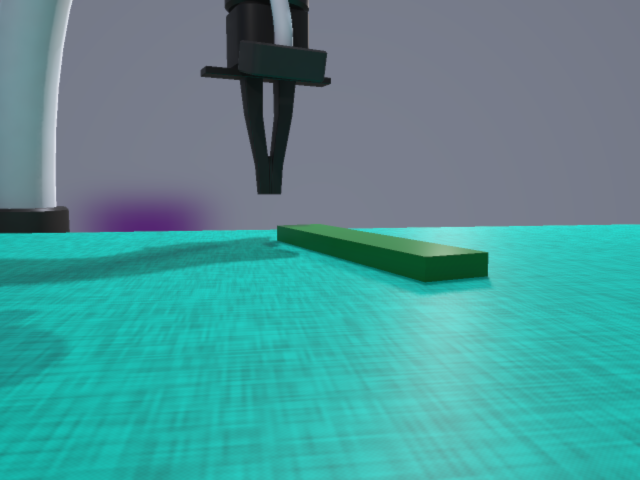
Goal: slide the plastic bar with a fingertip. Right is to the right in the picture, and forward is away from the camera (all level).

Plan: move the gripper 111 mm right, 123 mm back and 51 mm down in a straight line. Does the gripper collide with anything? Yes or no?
Yes
